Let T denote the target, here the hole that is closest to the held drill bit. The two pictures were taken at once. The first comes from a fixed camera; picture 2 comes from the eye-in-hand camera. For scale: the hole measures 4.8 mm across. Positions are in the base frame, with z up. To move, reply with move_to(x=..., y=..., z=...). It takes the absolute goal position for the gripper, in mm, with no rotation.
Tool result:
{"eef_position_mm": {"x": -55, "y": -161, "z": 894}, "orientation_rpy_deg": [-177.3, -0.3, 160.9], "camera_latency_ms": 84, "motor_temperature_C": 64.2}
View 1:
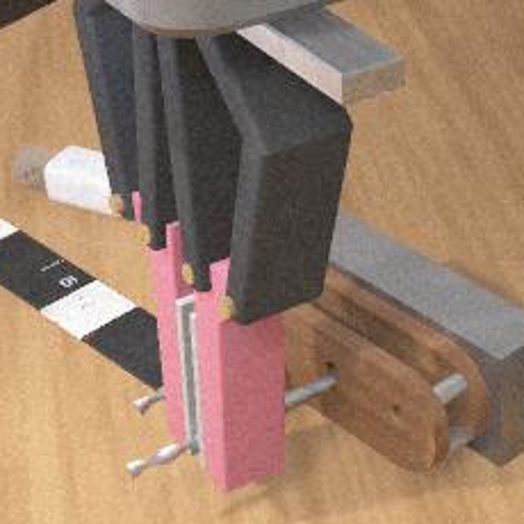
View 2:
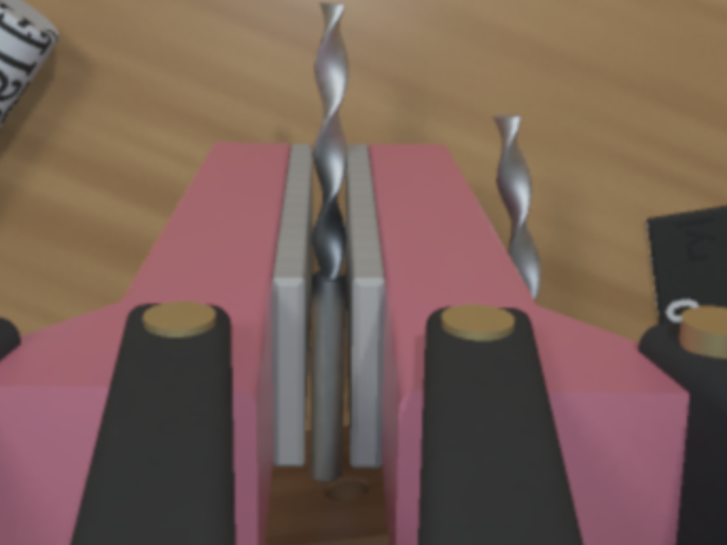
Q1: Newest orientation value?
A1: [-177.3, -0.3, 160.9]
